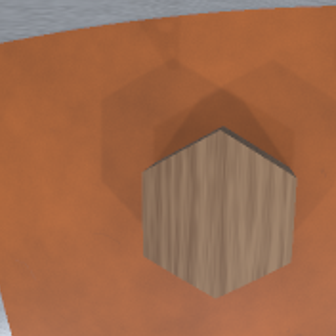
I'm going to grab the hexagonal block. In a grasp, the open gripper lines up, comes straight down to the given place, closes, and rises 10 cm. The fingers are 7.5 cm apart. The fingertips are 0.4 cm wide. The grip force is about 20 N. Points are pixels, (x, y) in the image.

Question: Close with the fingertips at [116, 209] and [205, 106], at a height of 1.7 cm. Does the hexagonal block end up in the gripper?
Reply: No.
